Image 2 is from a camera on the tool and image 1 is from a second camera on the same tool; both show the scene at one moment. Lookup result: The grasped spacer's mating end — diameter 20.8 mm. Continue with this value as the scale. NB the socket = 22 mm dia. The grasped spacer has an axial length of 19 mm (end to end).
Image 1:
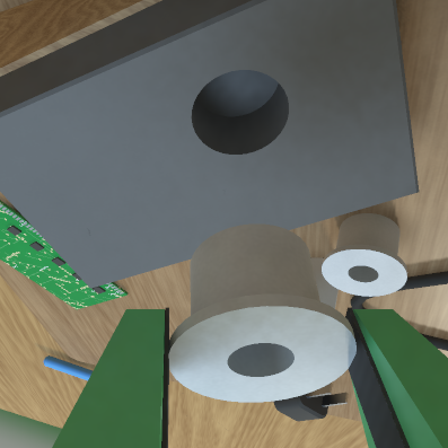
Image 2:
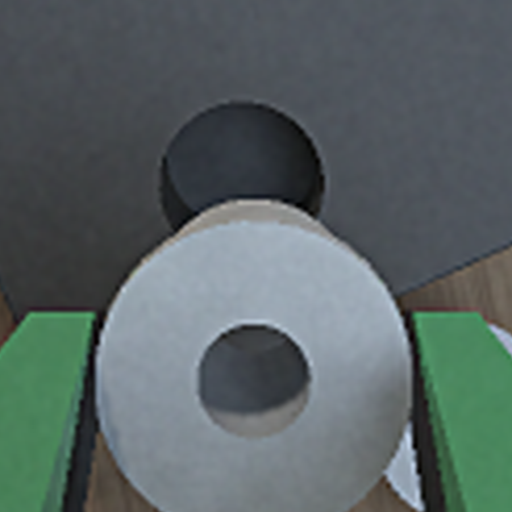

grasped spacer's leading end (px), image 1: (249,266)
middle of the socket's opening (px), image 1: (239,115)
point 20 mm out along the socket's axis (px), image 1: (247,172)
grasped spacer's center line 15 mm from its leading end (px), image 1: (258,339)
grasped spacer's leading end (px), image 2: (253,302)
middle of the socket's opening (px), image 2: (241,184)
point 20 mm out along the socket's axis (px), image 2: (240,233)
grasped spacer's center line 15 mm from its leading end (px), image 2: (254,363)
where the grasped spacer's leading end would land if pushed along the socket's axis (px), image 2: (253,178)
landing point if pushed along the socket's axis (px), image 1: (232,118)
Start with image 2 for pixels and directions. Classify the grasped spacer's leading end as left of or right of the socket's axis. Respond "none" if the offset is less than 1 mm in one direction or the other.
right
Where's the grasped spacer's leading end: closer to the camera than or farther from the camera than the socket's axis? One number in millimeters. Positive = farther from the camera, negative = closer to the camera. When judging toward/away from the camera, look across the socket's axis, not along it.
-0.8
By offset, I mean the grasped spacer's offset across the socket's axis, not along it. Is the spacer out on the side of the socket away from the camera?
No
